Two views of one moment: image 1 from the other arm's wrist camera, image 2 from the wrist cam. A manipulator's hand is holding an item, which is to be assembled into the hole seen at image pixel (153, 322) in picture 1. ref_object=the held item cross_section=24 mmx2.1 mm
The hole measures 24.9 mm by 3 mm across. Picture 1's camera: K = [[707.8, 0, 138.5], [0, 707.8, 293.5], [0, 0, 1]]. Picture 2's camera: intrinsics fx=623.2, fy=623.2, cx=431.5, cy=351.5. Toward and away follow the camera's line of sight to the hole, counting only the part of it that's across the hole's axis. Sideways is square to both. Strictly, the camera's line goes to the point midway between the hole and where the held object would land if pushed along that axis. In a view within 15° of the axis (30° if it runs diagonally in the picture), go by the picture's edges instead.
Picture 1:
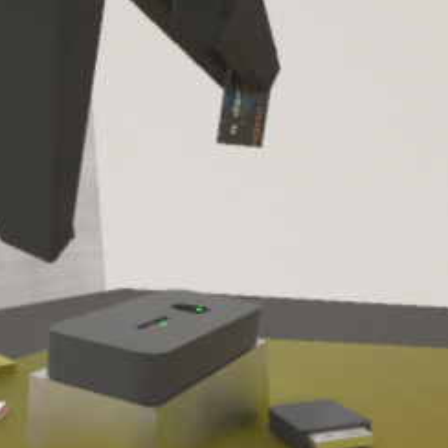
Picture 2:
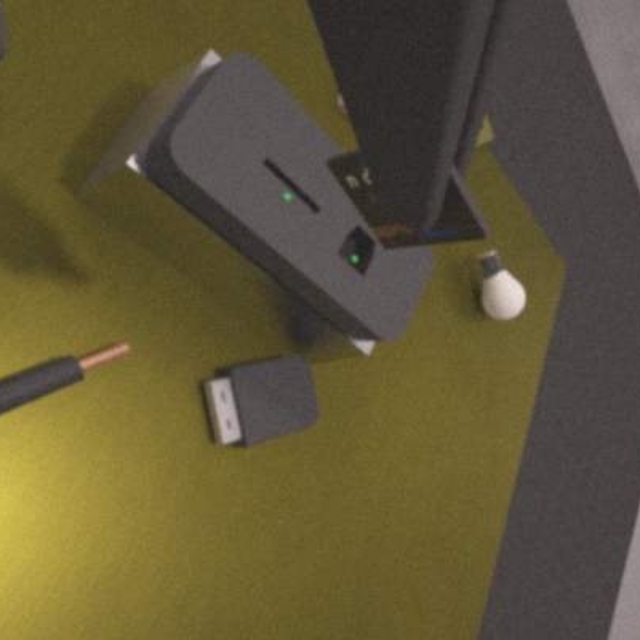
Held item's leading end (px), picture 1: [239, 145]
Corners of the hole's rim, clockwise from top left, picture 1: [134, 327], [164, 316], [171, 317], [141, 329]
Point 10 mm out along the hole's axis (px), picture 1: [155, 296]
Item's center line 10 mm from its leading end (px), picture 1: [244, 114]
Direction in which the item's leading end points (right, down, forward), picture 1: [-0.12, 0.96, 0.24]
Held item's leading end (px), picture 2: [358, 205]
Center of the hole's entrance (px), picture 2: [292, 186]
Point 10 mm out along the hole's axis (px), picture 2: [310, 181]
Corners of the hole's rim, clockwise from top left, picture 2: [266, 156], [320, 208], [317, 214], [262, 163]
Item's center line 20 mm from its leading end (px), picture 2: [418, 194]
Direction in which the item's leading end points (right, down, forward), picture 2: [-0.70, -0.05, 0.72]
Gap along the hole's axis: 67.4 mm
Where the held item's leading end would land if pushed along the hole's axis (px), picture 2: [215, 237]
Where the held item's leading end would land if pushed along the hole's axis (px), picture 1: [217, 346]

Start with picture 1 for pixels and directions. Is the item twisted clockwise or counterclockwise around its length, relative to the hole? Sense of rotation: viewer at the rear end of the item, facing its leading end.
Clockwise

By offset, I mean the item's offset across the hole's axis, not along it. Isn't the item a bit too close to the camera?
Yes

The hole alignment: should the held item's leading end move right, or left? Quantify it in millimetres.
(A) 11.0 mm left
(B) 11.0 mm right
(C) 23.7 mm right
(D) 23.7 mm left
D

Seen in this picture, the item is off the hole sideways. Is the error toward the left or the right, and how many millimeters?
Toward the right, 23.7 mm

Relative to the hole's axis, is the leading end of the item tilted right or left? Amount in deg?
2° left

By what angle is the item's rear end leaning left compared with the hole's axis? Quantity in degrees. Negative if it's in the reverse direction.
-2
